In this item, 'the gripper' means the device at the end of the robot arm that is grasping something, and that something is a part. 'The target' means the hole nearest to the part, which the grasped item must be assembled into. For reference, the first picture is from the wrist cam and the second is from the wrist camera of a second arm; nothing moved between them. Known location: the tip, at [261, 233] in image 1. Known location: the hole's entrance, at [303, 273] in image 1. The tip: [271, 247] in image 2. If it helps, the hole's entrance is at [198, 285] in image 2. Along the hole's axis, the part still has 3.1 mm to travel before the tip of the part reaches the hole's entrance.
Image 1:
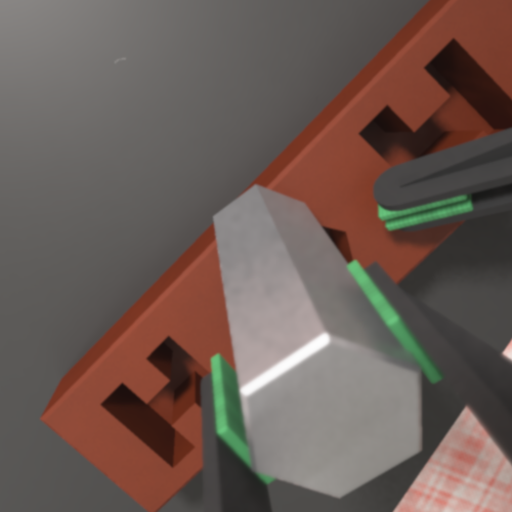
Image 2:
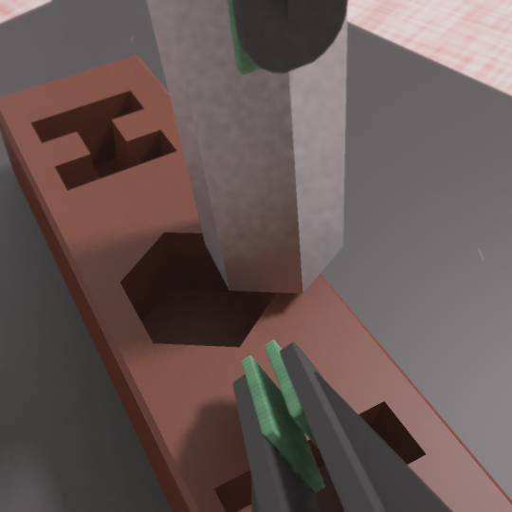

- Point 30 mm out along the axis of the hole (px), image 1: [324, 300]
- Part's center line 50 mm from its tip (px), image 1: [289, 306]
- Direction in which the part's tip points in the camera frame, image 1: [0.00, -0.33, 0.94]
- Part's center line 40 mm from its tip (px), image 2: [256, 114]
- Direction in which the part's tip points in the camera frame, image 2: [0.22, 0.65, 0.73]
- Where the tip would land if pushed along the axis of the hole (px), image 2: [270, 255]
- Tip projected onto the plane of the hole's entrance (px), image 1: [259, 231]
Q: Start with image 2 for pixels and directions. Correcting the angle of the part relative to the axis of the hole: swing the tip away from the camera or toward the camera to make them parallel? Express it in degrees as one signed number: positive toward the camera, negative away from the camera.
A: -1
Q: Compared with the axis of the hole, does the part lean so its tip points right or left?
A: Right
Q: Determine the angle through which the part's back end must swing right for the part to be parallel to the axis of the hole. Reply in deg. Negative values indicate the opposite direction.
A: 10
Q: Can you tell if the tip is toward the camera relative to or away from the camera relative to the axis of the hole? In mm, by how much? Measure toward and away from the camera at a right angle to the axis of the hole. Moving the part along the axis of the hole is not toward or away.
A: Away, 11.4 mm
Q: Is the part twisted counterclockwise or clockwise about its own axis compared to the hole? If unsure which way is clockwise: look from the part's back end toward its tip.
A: Clockwise
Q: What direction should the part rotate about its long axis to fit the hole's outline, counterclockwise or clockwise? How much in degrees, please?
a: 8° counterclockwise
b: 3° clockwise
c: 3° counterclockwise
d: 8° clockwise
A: a
